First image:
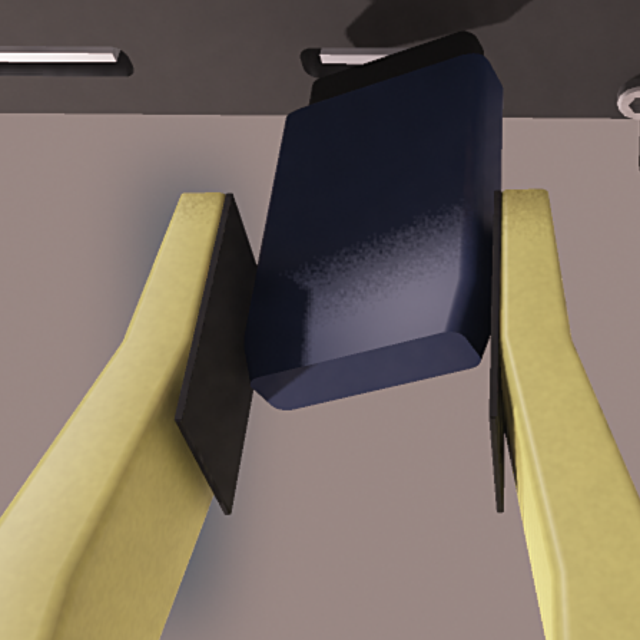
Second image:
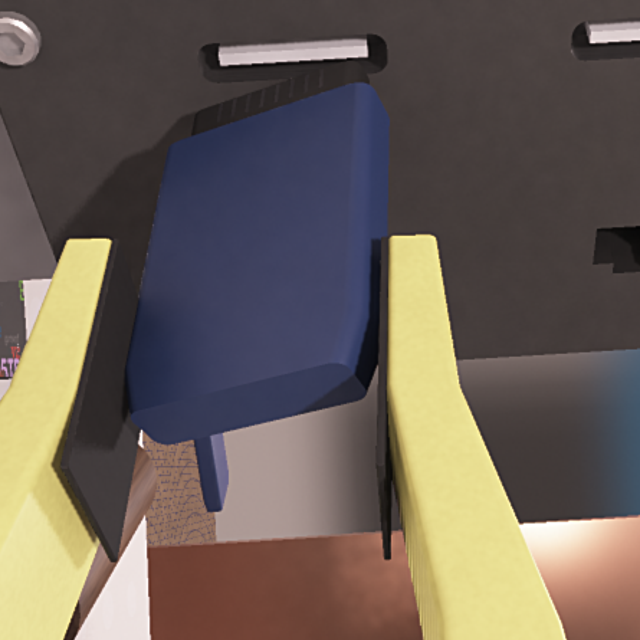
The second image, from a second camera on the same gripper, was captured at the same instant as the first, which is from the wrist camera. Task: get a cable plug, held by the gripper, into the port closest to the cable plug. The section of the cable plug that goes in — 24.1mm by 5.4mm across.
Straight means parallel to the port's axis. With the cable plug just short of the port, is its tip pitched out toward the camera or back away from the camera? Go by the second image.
Out toward the camera
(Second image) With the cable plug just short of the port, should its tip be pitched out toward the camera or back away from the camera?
Back away from the camera
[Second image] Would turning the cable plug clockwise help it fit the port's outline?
Yes.
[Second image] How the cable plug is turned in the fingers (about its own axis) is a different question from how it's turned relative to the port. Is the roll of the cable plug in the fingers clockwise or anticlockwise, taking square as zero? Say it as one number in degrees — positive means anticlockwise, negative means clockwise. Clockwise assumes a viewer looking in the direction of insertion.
21
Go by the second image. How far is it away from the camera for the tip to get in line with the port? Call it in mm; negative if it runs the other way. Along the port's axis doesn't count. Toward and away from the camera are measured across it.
-3.6
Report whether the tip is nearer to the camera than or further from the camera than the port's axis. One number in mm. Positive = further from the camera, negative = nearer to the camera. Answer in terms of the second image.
3.6
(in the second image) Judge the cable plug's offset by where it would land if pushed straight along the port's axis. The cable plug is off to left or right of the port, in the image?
Left
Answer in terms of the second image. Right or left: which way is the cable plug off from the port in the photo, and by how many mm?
Left, 1.3 mm
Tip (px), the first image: (396, 69)
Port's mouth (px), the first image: (390, 63)
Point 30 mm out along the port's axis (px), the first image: (362, 243)
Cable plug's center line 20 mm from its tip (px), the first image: (384, 179)
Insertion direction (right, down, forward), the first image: [0.05, -0.85, 0.52]
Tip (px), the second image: (281, 100)
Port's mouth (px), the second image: (293, 58)
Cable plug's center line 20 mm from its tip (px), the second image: (268, 210)
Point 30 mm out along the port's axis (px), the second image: (285, 204)
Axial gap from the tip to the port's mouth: 4.3 mm
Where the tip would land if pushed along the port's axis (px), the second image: (282, 81)
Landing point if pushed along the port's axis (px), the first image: (400, 46)
